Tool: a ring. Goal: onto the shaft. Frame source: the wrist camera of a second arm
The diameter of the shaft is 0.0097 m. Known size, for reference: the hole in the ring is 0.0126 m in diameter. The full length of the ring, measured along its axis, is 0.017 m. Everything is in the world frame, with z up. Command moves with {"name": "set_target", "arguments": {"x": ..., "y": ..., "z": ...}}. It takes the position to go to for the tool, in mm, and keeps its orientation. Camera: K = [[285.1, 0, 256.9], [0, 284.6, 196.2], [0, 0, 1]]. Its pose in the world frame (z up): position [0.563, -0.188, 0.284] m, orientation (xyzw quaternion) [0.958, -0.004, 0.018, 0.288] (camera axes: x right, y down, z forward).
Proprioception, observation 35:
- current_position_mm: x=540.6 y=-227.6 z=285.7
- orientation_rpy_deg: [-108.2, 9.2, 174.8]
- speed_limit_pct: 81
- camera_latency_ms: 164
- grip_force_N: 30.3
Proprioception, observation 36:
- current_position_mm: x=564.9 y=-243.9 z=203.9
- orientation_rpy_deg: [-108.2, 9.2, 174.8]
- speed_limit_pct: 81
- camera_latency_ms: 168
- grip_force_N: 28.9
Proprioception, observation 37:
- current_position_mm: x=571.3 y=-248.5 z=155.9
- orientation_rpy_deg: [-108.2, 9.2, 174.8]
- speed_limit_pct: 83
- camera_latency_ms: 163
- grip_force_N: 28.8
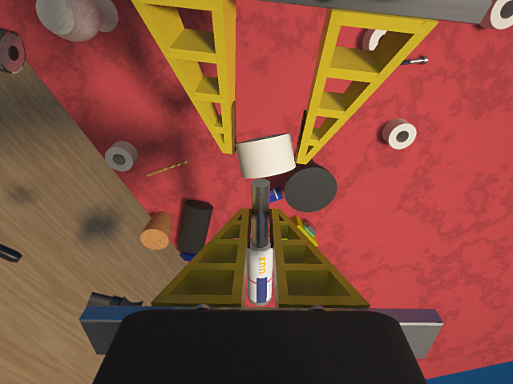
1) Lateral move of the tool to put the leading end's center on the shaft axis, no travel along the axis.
{"name": "set_target", "arguments": {"x": 567.4, "y": -248.6, "z": 154.7}}

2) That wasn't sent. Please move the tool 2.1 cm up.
{"name": "set_target", "arguments": {"x": 571.3, "y": -248.5, "z": 176.9}}

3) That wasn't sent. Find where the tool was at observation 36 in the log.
x=564.9 y=-243.9 z=203.9
